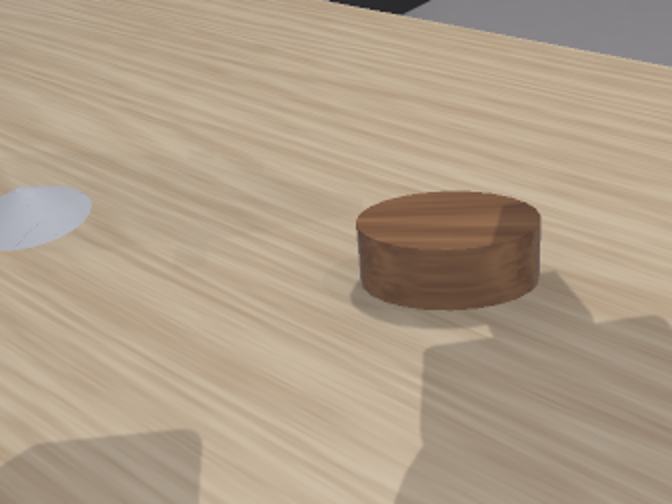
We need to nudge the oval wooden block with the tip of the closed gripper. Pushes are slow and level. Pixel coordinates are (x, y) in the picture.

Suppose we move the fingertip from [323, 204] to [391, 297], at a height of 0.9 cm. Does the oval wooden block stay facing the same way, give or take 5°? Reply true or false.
false
